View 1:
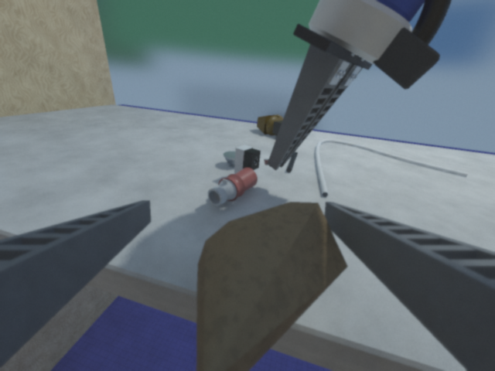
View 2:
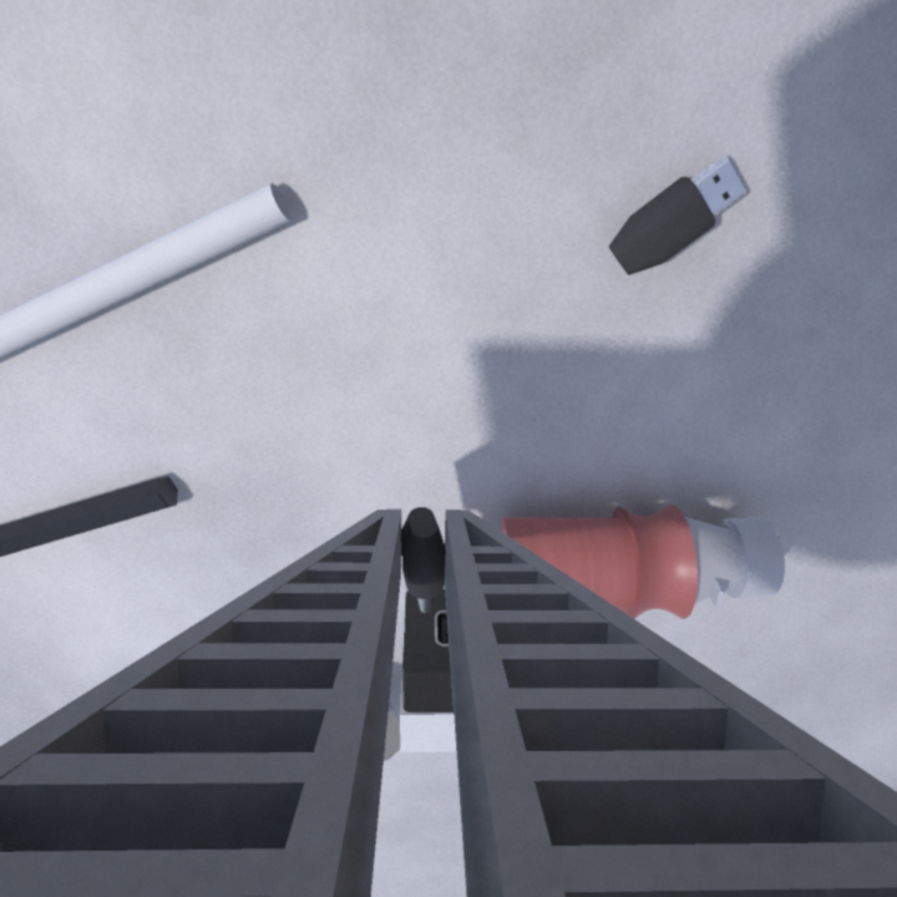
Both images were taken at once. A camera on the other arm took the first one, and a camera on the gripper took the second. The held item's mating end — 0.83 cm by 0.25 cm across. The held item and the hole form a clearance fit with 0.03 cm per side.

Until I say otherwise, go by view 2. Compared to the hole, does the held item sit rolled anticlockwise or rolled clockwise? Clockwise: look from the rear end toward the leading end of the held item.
Anticlockwise
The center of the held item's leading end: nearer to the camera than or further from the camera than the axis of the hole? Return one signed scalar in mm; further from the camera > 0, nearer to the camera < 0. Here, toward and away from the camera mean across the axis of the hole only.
0
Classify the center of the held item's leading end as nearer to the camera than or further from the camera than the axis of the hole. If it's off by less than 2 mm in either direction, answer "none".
none
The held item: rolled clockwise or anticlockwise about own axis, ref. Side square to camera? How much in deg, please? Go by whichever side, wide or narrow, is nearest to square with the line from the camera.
Anticlockwise, 13 degrees
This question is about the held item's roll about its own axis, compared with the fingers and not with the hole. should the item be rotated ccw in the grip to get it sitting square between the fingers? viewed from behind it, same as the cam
no
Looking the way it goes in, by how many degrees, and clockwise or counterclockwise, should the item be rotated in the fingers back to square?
It should be rotated 14° clockwise back to square.
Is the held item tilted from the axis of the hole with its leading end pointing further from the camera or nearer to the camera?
Further
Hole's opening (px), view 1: (255, 160)
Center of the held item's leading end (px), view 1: (264, 162)
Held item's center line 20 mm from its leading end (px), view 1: (279, 162)
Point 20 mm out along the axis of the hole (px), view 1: (270, 165)
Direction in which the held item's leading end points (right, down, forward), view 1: [-0.79, -0.09, 0.60]
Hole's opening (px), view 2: (444, 627)
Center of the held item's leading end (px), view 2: (423, 595)
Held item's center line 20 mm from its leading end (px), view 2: (422, 536)
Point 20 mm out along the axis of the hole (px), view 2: (447, 554)
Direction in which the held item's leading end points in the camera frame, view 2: [-0.02, 0.70, 0.71]
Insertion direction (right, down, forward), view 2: [-0.03, 0.85, 0.52]
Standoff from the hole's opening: 9 mm
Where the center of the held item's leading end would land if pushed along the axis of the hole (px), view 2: (422, 628)
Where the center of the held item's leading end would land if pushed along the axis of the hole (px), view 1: (258, 159)
